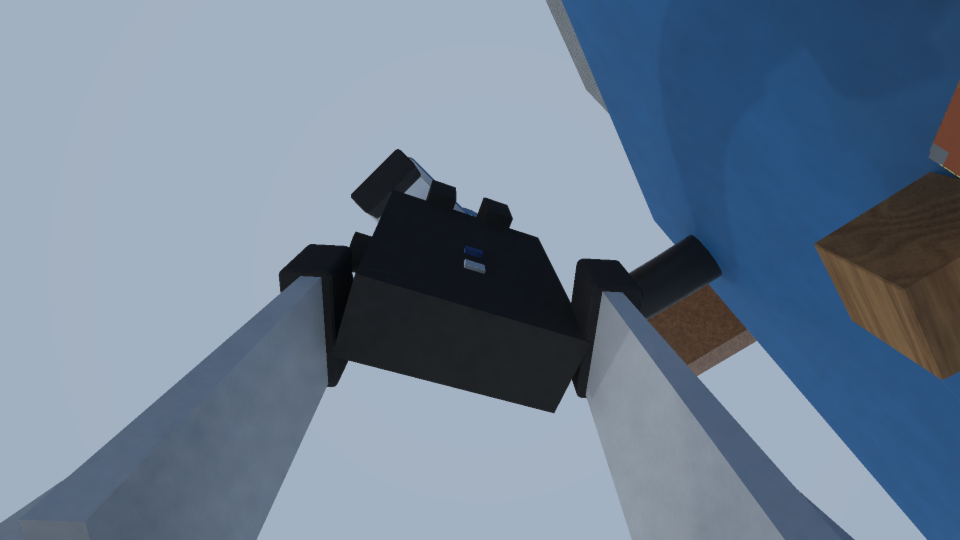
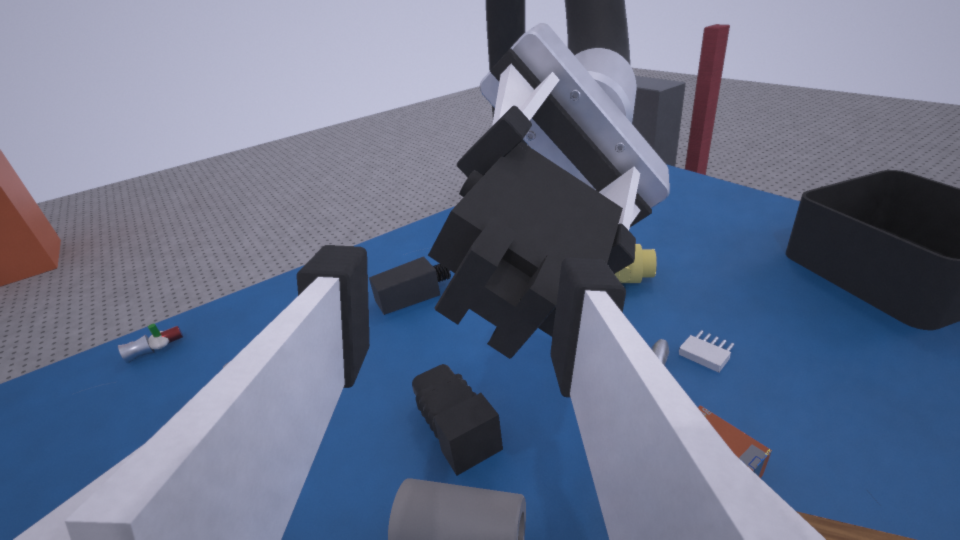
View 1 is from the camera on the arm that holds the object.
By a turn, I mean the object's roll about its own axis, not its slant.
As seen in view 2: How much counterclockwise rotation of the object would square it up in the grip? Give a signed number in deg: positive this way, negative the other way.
-16.5
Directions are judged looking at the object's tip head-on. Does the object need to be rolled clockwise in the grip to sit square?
yes
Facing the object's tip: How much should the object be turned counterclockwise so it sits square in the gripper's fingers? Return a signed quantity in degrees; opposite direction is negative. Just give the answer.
-16.5
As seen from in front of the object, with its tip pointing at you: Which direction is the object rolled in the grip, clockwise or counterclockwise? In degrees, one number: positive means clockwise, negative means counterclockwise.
-16.5
